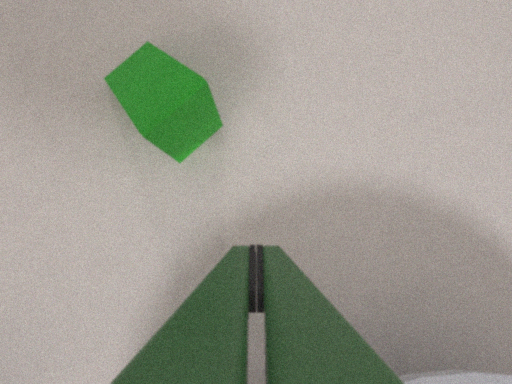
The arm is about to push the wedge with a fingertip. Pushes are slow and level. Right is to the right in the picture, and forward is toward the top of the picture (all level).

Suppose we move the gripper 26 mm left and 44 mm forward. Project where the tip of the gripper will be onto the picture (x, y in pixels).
(172, 108)

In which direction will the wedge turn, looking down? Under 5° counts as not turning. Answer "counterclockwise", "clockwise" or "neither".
neither
